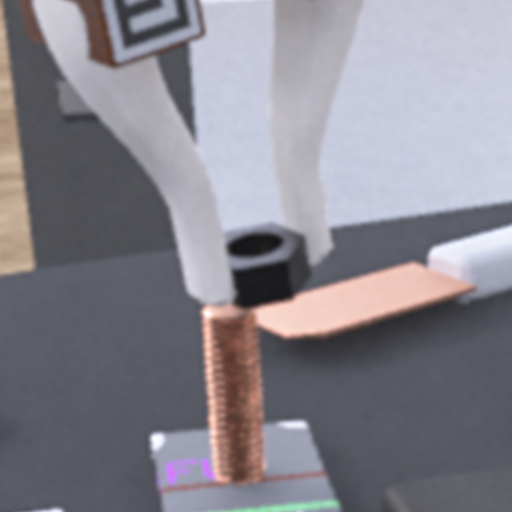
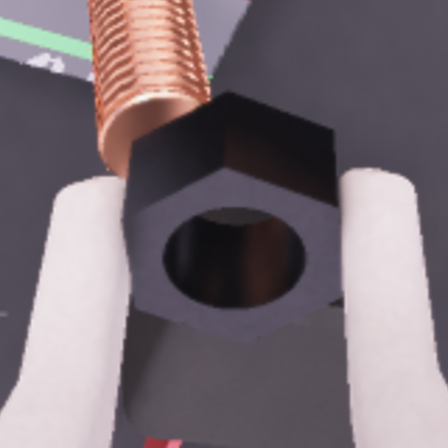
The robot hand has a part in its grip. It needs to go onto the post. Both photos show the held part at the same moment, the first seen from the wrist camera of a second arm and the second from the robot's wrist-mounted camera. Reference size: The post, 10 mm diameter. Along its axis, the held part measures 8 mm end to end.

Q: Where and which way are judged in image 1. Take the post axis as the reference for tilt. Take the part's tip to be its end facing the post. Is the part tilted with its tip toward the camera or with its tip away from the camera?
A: It's tilted 8° with its tip away from the camera.

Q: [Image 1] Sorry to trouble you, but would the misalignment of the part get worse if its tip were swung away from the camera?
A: Yes

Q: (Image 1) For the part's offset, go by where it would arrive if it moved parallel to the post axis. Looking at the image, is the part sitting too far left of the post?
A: No

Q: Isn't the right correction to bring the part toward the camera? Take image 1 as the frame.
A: Yes

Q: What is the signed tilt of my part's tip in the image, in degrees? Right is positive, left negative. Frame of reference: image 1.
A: 7°

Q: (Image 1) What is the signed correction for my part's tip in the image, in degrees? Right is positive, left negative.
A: -7°

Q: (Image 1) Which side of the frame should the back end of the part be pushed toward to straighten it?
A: Right
